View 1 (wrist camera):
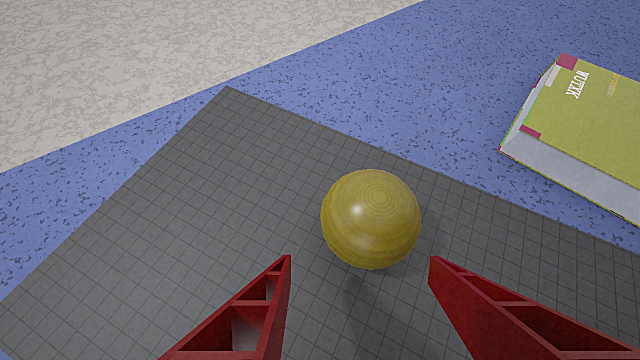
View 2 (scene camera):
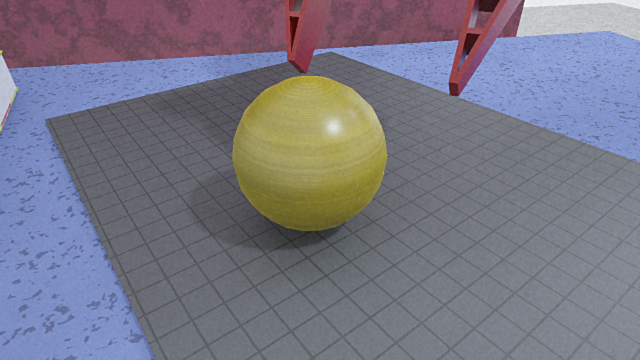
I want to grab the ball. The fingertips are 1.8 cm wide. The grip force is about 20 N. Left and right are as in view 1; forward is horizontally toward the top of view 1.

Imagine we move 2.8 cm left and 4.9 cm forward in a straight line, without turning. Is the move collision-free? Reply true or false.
false
